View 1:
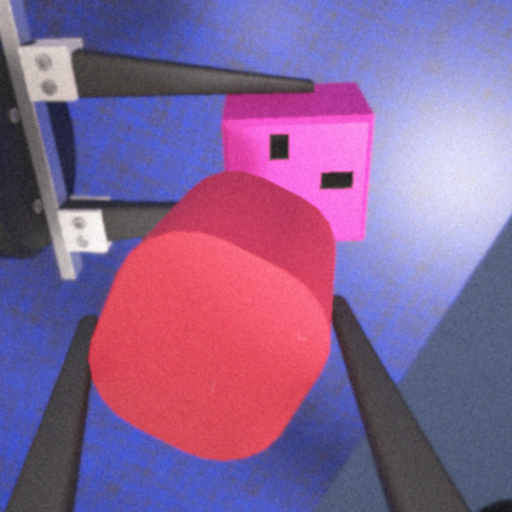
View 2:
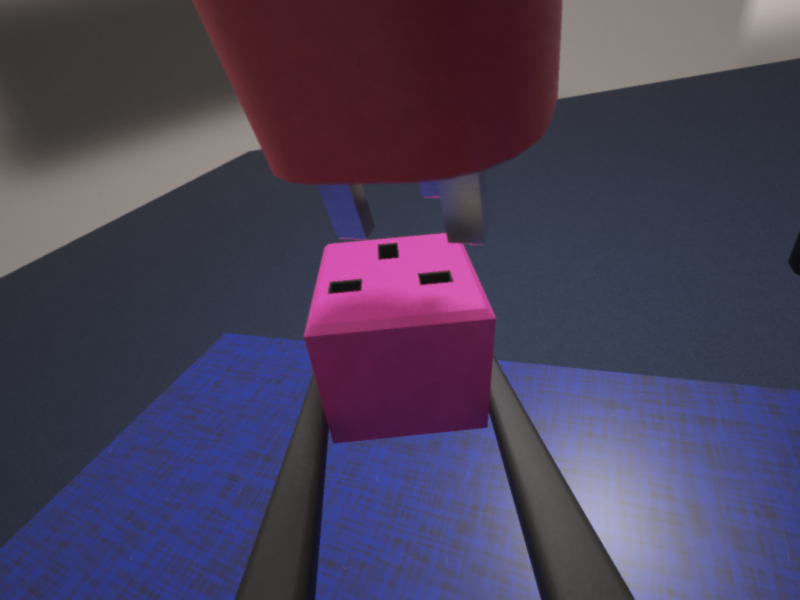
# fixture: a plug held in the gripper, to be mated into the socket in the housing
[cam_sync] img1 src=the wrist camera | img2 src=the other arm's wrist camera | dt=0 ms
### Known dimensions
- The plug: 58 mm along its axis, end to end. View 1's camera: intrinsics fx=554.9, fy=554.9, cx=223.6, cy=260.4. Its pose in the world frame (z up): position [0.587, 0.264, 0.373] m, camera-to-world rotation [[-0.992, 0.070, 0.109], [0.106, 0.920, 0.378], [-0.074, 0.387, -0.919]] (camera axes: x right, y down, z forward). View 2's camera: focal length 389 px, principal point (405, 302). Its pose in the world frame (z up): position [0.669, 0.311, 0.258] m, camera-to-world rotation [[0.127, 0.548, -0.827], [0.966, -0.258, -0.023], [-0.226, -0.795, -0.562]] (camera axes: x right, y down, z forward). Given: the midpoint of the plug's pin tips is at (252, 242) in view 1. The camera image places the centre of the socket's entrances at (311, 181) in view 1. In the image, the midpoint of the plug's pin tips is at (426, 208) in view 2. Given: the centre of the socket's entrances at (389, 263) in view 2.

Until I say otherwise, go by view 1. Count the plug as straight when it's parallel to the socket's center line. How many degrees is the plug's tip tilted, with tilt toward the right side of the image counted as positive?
8°
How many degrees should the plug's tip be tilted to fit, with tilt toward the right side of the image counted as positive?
-8°
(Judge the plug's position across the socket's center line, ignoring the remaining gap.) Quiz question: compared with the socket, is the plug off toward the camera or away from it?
Away from it
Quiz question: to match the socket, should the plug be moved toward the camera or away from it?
Toward it
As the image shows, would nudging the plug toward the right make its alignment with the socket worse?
No
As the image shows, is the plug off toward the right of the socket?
No
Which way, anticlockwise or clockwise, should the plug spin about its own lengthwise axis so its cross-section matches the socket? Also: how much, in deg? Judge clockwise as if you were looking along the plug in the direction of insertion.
anticlockwise, 26°
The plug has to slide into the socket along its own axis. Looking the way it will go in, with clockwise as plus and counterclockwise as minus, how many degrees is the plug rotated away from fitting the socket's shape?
+26°
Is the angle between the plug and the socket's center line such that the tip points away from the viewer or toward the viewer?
away
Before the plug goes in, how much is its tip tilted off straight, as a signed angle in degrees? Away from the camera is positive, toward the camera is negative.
+9°
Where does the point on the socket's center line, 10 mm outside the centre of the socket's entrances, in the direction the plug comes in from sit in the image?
(314, 195)
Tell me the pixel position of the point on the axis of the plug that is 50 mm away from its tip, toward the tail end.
(211, 333)
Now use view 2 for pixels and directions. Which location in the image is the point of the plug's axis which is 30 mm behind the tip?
(390, 27)
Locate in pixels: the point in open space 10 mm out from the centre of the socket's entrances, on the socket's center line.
(385, 228)
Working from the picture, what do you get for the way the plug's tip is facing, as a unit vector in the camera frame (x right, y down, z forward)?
[0.21, 0.71, 0.67]
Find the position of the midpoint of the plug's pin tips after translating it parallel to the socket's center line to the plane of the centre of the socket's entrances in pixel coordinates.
(429, 296)
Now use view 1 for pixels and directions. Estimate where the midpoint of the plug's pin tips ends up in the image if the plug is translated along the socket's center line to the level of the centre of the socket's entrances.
(253, 208)
